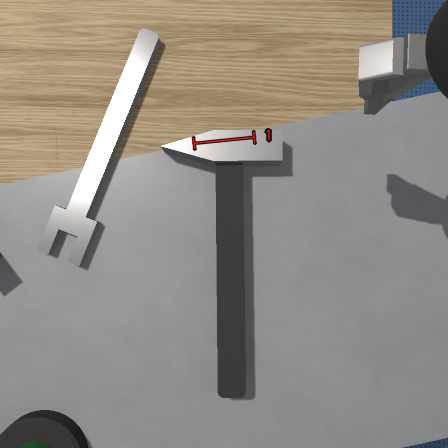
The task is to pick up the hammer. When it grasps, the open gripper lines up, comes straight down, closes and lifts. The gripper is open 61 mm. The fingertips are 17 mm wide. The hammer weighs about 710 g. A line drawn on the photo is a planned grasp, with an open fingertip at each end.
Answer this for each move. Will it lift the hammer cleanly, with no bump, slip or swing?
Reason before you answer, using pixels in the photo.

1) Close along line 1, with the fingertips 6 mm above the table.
Open fingertips: [194, 143] and [254, 137]
Way in: a finger hits the hammer at [257, 139].
Answer: No.
